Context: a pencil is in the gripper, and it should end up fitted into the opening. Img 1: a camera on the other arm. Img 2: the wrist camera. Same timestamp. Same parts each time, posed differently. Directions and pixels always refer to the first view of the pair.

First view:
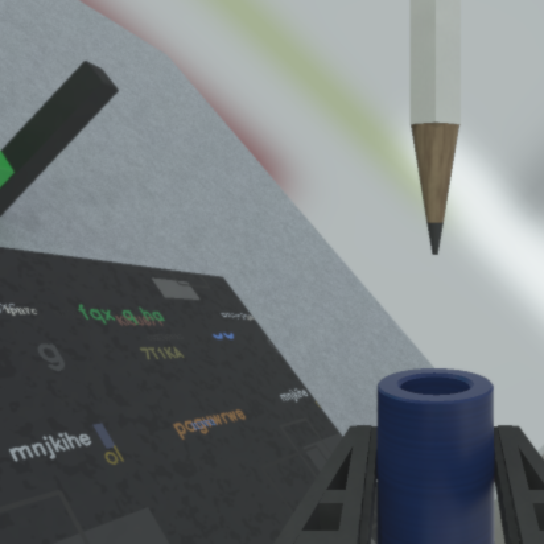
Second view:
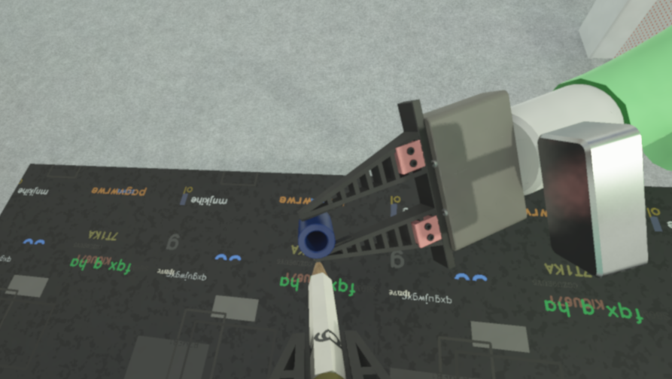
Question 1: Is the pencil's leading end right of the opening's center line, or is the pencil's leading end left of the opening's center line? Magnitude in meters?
0.0000 m

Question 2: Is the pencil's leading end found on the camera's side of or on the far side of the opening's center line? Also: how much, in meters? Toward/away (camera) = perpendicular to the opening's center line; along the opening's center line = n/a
0.0000 m
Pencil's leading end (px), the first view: (435, 254)

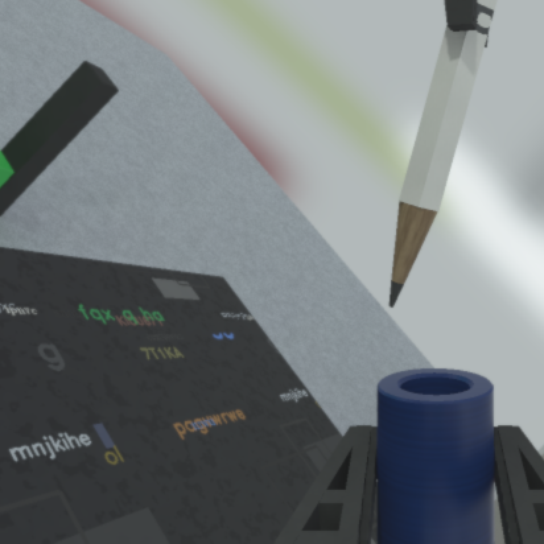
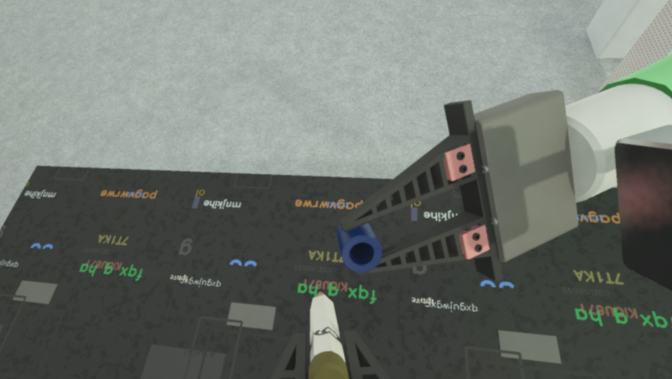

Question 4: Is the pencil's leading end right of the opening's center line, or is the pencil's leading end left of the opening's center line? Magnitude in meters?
Left, 0.0091 m

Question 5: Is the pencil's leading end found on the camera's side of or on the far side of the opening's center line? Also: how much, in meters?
Far side, 0.0268 m
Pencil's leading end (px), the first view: (391, 306)

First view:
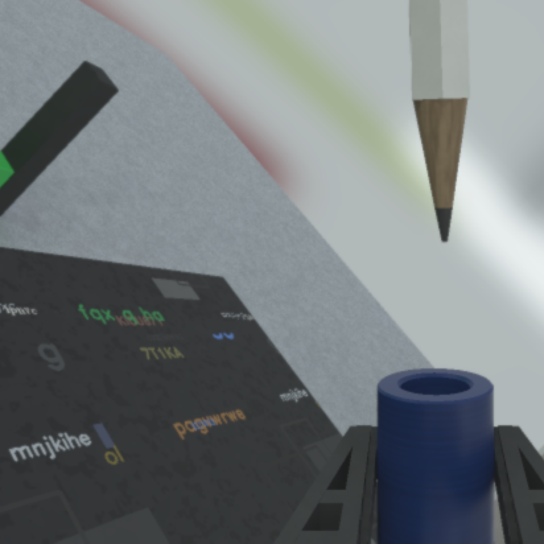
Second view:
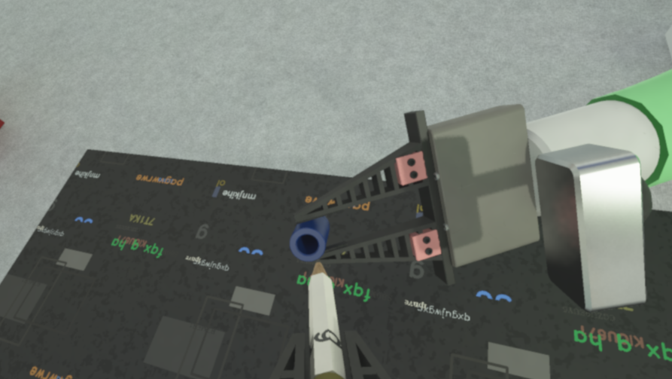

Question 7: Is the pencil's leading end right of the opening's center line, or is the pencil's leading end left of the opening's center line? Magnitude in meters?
Right, 0.0017 m

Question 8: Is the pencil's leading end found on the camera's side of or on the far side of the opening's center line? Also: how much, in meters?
Camera's side, 0.0100 m
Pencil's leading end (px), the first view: (444, 241)

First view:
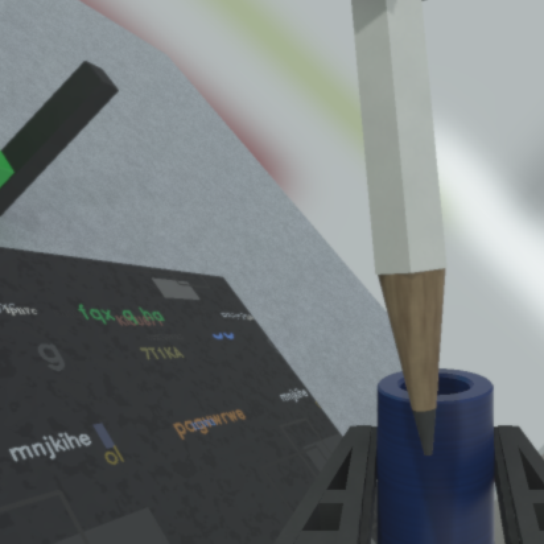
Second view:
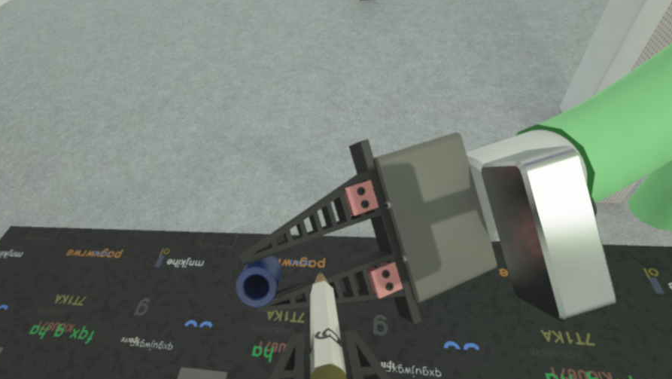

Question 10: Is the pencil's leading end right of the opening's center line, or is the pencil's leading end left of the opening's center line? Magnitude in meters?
Left, 0.0011 m

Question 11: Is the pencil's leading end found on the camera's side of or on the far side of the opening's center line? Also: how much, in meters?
Camera's side, 0.0347 m
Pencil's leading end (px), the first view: (428, 454)
